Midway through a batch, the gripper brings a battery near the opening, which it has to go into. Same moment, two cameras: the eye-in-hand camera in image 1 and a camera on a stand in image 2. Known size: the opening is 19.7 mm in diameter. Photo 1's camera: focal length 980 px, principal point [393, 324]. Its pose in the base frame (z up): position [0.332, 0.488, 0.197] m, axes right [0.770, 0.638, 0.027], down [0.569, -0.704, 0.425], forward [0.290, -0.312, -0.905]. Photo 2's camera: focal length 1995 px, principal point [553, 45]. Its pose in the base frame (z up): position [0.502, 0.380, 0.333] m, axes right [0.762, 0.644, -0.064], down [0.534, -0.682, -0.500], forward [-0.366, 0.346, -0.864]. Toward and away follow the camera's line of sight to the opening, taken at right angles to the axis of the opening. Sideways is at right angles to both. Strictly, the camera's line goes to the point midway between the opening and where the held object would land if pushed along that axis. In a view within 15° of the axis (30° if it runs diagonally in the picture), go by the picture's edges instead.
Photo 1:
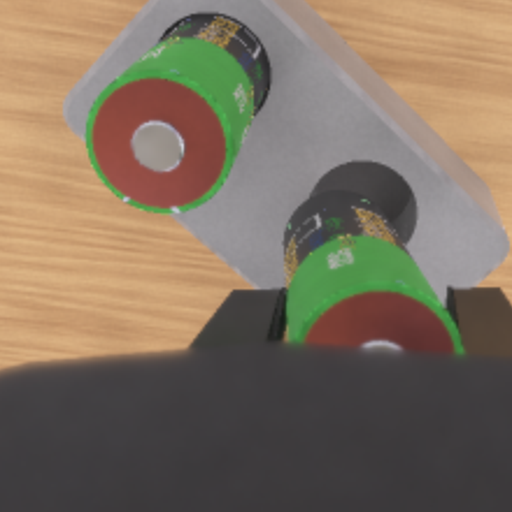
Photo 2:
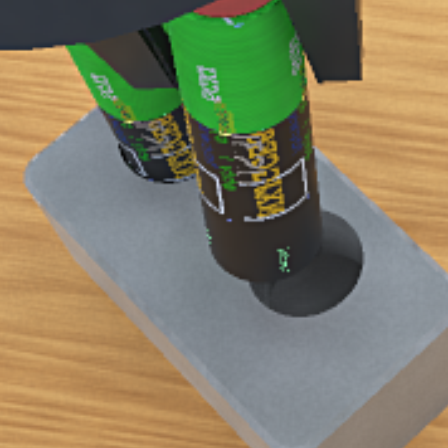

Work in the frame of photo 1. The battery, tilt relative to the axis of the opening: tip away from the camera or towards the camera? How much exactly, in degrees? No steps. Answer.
away, 9°
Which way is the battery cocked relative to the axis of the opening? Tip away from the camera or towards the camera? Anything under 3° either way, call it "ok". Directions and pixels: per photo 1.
away
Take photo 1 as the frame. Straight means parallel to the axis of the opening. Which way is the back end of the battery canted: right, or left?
It's canted right.
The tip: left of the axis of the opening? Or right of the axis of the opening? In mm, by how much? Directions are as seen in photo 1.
left, 4.0 mm
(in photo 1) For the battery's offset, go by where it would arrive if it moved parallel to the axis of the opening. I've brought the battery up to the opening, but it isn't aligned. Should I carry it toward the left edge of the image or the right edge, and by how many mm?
The right edge, 4.0 mm
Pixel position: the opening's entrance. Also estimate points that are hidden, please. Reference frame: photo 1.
[362, 214]
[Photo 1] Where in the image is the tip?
[338, 244]
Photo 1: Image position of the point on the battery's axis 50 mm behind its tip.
[365, 327]
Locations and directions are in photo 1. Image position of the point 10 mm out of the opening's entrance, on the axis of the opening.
[362, 233]
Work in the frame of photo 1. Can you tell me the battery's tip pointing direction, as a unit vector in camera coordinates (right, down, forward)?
[-0.12, -0.28, 0.95]
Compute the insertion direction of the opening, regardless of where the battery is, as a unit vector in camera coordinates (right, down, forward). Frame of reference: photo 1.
[-0.03, -0.43, 0.90]
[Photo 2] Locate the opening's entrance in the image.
[304, 262]
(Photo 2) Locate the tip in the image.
[266, 235]
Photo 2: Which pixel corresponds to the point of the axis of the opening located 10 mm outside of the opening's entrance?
[294, 237]
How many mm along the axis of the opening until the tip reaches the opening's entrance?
12.7 mm
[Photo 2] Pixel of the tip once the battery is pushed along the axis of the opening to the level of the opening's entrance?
[280, 267]
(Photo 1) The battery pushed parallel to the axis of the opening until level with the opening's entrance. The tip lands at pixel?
[340, 219]
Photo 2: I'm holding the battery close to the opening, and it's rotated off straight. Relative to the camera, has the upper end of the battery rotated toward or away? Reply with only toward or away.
away
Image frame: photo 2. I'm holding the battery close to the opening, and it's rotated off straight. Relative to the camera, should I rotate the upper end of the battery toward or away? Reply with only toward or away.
toward
